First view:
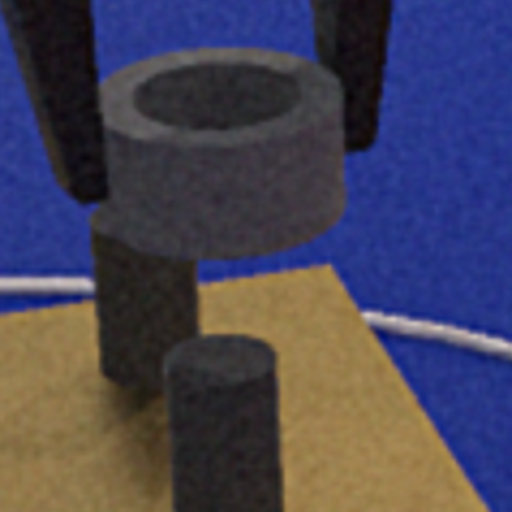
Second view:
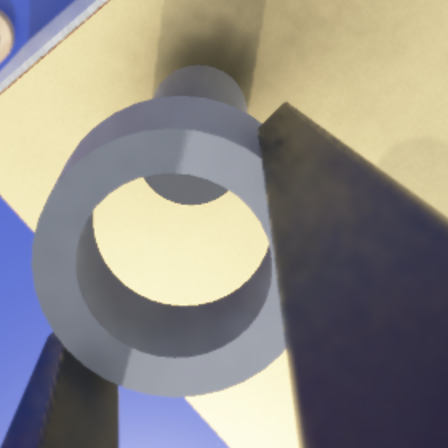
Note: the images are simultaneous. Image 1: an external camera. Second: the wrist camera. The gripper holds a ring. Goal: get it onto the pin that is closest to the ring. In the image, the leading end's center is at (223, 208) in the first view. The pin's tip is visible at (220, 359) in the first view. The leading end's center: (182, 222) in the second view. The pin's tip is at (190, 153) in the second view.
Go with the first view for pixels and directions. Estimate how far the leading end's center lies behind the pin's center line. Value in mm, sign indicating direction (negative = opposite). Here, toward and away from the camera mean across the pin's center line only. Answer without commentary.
4
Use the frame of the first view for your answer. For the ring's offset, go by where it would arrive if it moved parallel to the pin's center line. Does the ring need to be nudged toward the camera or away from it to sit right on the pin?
Toward it
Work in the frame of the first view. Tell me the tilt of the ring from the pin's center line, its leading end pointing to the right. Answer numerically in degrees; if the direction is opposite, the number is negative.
0
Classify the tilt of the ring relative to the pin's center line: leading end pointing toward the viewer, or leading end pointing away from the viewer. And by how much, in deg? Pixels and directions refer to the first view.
0°
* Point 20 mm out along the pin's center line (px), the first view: (214, 250)
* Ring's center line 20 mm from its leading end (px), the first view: (217, 95)
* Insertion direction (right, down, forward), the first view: [0.00, 0.90, 0.43]
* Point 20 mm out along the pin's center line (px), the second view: (183, 187)
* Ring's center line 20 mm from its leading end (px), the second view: (173, 267)
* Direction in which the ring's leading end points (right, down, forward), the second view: [0.07, -0.32, 0.94]
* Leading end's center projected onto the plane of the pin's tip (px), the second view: (191, 175)
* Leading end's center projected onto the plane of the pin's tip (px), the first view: (230, 348)
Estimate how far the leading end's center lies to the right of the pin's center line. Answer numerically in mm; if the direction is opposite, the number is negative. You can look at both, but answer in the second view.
1
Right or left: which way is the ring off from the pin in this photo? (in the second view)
It's off to the right.
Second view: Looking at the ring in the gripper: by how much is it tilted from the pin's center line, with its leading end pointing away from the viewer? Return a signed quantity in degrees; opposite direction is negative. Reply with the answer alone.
0
